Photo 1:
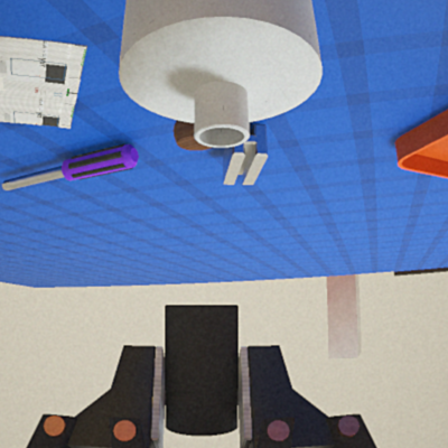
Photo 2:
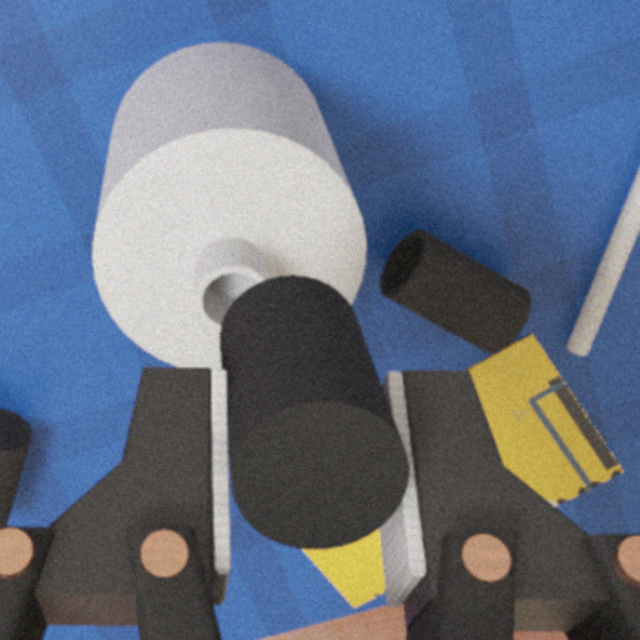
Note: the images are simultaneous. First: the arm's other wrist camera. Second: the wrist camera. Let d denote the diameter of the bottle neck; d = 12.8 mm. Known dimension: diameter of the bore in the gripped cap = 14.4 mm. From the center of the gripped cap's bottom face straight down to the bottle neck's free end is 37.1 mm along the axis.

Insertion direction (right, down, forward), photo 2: [0.01, -0.47, 0.88]
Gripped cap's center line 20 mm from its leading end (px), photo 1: (201, 385)
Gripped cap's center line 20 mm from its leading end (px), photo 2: (307, 422)
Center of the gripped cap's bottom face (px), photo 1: (201, 304)
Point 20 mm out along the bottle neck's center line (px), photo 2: (239, 364)
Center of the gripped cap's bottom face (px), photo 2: (288, 337)
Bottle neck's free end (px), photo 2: (233, 300)
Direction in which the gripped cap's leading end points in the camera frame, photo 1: [0.00, -0.98, 0.17]
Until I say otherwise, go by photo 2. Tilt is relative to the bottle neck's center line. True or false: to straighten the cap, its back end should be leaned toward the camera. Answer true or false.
false
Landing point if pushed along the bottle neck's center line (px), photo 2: (266, 218)
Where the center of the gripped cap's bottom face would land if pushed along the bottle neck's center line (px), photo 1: (201, 160)
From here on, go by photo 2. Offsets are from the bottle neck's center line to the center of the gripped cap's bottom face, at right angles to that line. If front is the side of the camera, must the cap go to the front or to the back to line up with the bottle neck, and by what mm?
To the back, 14.0 mm.
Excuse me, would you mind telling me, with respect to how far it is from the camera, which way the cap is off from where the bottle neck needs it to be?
Too near the camera
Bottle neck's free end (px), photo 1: (221, 137)
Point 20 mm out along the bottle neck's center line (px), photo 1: (223, 221)
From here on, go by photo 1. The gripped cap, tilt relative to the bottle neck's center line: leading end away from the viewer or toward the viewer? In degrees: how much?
3° toward
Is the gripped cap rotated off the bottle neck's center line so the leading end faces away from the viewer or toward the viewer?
Toward
